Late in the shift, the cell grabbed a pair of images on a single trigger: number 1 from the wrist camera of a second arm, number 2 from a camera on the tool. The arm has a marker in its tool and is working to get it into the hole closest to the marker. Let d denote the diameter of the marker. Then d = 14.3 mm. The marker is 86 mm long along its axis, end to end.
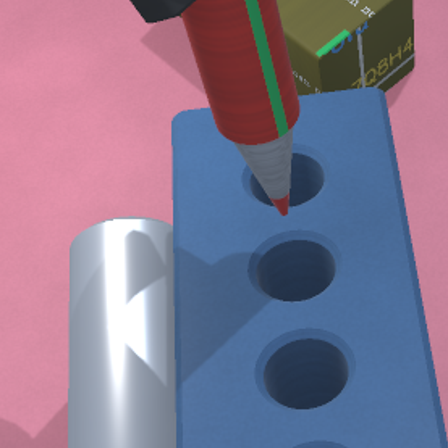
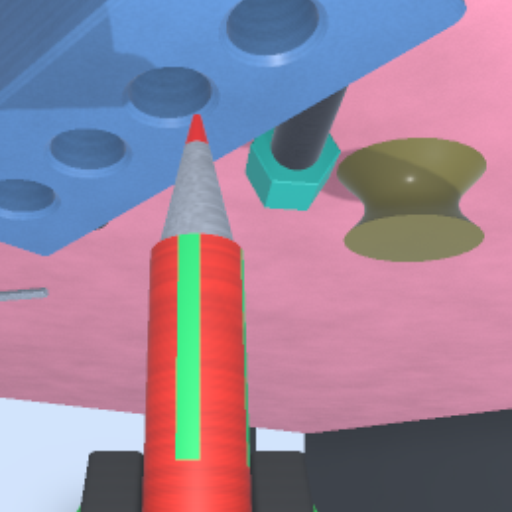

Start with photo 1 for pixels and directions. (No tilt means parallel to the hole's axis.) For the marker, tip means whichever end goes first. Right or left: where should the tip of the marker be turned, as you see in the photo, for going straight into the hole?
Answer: left
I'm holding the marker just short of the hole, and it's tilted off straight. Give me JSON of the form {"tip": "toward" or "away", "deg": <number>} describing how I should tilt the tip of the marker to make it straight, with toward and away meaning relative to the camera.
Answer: {"tip": "toward", "deg": 2}
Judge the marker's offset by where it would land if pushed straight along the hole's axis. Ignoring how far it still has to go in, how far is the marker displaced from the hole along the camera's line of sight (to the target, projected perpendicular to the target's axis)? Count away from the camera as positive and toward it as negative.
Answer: +6.5 mm
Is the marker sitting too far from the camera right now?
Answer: Yes
